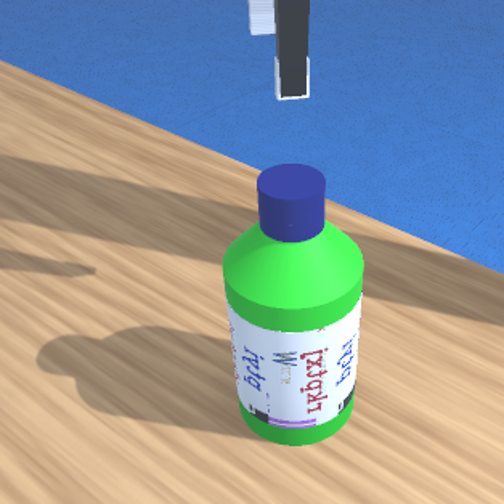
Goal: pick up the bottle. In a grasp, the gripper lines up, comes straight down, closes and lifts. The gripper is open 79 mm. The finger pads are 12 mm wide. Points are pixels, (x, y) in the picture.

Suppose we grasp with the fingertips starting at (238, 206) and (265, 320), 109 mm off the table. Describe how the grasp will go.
It slips out of the fingers as they lift.
